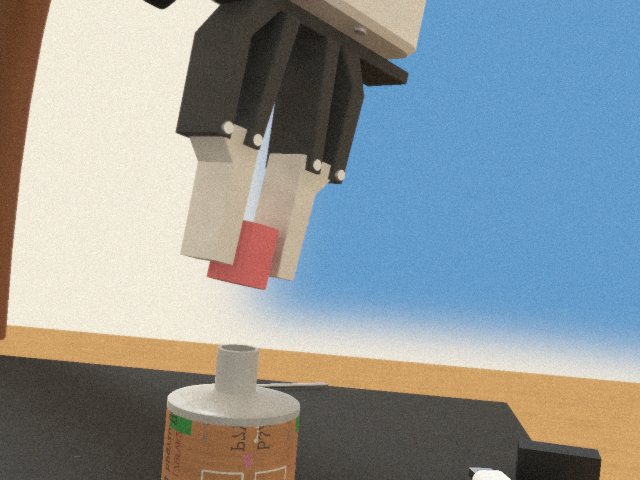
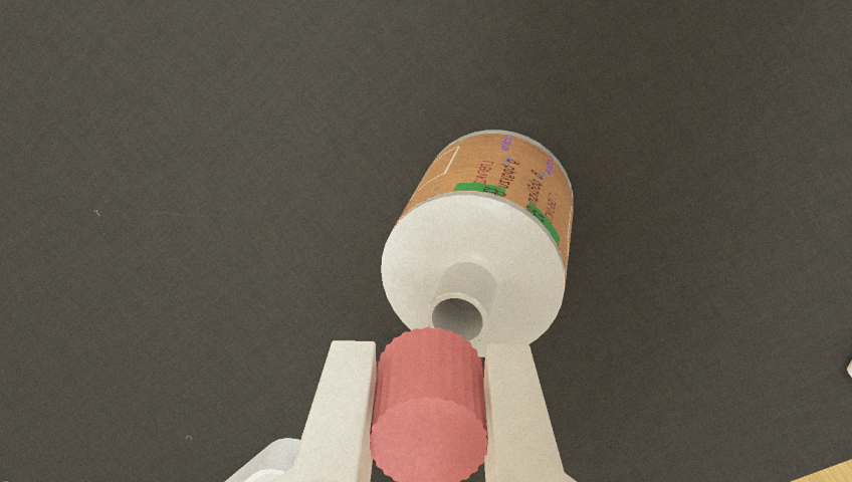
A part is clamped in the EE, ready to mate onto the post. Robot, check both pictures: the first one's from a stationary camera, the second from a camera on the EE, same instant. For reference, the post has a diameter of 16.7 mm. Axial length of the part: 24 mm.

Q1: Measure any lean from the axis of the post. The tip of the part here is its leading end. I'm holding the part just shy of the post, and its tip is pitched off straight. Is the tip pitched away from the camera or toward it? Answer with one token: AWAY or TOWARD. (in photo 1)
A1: TOWARD
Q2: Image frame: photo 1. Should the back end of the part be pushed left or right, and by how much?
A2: Left, 9°
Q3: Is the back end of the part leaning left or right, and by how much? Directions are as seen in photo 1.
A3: Right, 9°
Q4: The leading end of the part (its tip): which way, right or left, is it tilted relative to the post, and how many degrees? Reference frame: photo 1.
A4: Left, 9°
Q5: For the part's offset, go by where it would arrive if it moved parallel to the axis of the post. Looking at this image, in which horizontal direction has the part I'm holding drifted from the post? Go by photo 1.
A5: To the left.
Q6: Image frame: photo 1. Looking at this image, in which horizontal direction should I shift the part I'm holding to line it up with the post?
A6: To the right.
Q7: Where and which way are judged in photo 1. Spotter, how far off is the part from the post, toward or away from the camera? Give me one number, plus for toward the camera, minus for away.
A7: -0.7 mm
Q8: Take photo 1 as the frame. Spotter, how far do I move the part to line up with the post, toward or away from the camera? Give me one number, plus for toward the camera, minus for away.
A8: +0.7 mm
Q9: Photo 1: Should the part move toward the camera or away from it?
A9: toward
